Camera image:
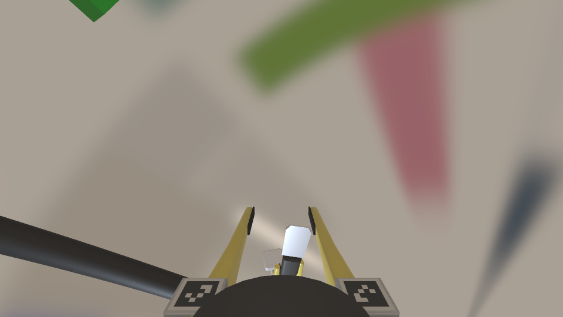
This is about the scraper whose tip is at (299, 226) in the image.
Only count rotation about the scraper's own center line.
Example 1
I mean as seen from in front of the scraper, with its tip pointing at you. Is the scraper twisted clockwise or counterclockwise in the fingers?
clockwise
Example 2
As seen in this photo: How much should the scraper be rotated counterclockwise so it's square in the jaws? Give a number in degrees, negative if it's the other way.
18
